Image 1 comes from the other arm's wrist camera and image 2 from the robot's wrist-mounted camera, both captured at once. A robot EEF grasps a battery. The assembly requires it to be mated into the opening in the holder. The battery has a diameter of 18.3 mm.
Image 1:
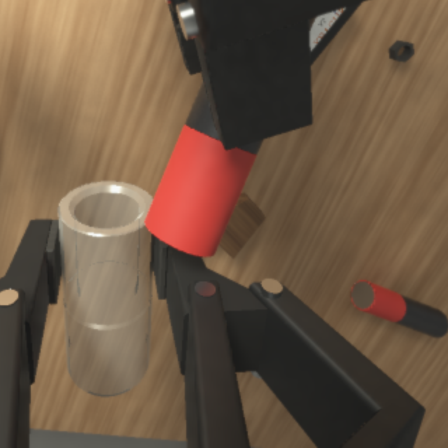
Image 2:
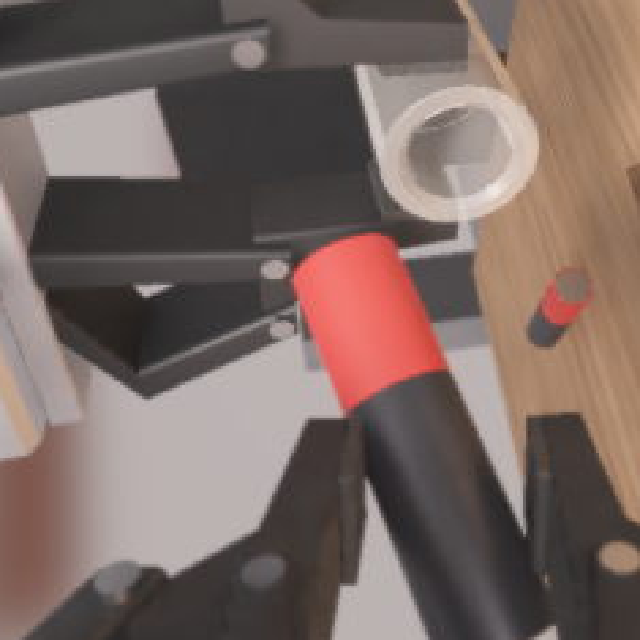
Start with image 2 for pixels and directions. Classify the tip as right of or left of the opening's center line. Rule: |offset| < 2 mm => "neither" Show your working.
Tip at x=344, y=262, opening at x=462, y=159
Gap along the axis ≈ 3.9 mm
Pushed straight in, it lands at x=342, y=248
Its miss has a component of 138.6 px left
Scale that way ≈ 5.79 px/mm
Offset = 138.6 / 5.79 = 23.9 mm
Final answer: left
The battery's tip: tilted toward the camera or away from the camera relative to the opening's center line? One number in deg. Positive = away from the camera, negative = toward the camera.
-25
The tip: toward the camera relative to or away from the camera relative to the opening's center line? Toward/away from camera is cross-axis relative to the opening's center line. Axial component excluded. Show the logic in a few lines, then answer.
Image 2: tip at x=344, y=262, opening at x=462, y=159
Image 1: tip at x=178, y=237, opening at x=107, y=204
Let g be the gap along the axis, d the offset away from image 2's camera, and s the offset to the right in image 2
s ≈ -24.0 mm
In image 2 it looks 9.3 mm out along the axis: 0.59 g + 0.8 d + 0.12 s = 9.3
In image 1 it looks -8.0 mm out along the axis: 0.84 g + 0.11 d + 0.53 s = -8.0
Solving: g = 4.0 mm, d = 12.3 mm
Final answer: away
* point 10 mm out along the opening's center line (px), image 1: x=107, y=174
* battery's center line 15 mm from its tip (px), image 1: x=202, y=180
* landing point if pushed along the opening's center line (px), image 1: x=178, y=250
